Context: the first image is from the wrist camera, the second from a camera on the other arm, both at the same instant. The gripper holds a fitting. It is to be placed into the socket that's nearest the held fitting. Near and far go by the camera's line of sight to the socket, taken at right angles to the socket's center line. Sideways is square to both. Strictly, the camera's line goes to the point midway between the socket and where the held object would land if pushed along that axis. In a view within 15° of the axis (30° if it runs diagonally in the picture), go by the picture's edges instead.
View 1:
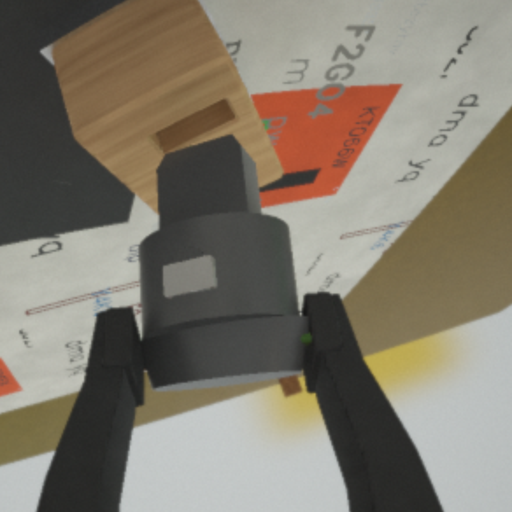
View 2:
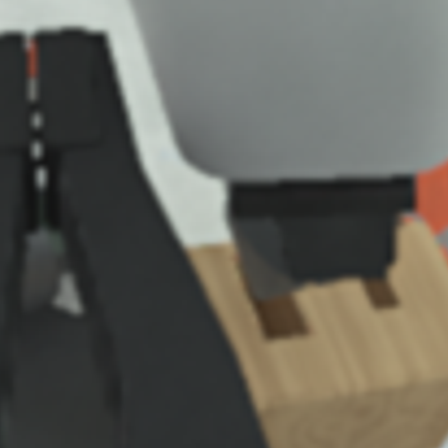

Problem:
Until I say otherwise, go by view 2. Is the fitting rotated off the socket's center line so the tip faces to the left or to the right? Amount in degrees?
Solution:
9° left
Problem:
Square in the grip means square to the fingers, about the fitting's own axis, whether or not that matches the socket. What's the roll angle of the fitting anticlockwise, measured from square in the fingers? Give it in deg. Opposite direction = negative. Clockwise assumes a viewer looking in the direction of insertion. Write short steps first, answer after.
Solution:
Across its tip, its midline runs from (242, 217) to (272, 294)
Square in the fingers, that would run from (258, 216) to (255, 294)
So it's rolled about 23° anticlockwise
So: 23
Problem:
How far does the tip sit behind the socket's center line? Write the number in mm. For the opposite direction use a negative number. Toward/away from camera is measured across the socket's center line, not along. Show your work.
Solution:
View 2: tip at (257, 255), socket at (272, 294)
View 1: tip at (204, 151), socket at (194, 128)
Let g be the gap along the axis, d the offset away from view 2's camera, and s the offset to the right in view 2
s ≈ -6.9 mm
In view 2 it looks 7.6 mm out along the axis: 0.67 g + 0.74 d + 0.01 s = 7.6
In view 1 it looks 0.2 mm across the axis (right is positive): 0.88 d - 0.47 s = 0.2
Solving: g = 15.3 mm, d = -3.5 mm
So: -3.5
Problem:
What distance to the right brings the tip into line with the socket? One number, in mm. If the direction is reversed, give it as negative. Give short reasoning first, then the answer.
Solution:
Tip at (257, 255), socket at (272, 294)
Gap along the axis ≈ 15.2 mm
Pushed straight in, it lands at (242, 295)
Its miss has a component of 27.4 px to the left
Scale that way ≈ 3.94 px/mm
Offset = 27.4 / 3.94 = 7.0 mm
So: 7.0
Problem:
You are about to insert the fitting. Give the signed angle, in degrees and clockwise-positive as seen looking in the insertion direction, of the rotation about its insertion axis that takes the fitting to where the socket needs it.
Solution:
+6°
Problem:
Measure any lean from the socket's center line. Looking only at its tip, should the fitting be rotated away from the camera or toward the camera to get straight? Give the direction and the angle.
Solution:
Toward the camera, 13°
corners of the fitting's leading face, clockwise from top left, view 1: (164, 154), (231, 133), (244, 149), (180, 167)
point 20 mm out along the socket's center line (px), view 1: (215, 176)
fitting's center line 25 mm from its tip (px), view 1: (211, 228)
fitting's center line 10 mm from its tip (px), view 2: (270, 236)
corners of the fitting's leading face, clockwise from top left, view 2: (224, 220), (259, 213), (289, 289), (254, 298)
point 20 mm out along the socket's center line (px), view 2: (292, 242)
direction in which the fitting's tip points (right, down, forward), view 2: [-0.10, 0.51, 0.85]
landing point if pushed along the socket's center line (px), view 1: (188, 114)
